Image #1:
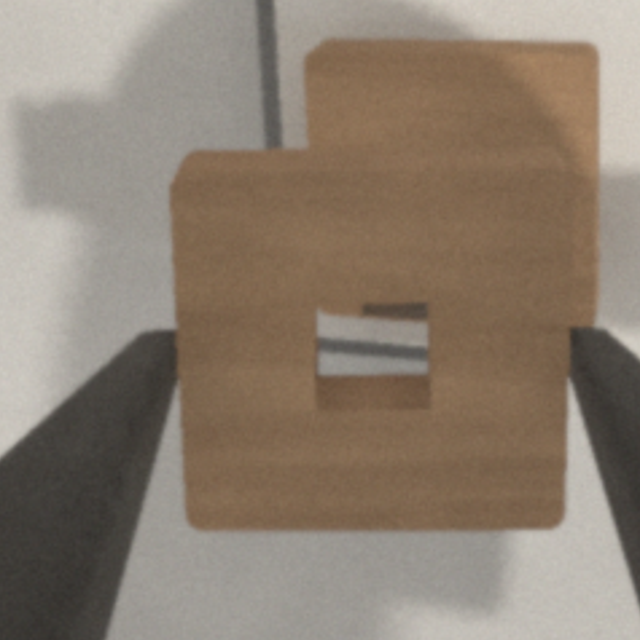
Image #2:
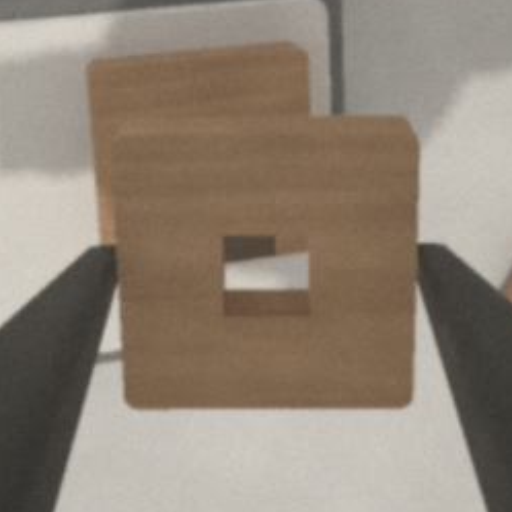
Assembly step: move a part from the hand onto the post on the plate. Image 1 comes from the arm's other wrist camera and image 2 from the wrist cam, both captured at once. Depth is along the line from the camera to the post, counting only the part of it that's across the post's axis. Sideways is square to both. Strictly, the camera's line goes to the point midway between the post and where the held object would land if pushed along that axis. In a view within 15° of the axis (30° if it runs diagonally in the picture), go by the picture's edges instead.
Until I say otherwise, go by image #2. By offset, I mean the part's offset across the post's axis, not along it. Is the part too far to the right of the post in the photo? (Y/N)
Y
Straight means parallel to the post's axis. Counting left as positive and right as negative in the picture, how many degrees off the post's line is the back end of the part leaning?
13°
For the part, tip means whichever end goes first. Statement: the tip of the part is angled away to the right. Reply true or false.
true
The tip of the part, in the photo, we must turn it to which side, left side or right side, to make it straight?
left
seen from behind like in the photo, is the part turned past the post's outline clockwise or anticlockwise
clockwise
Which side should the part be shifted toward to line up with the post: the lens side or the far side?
the far side
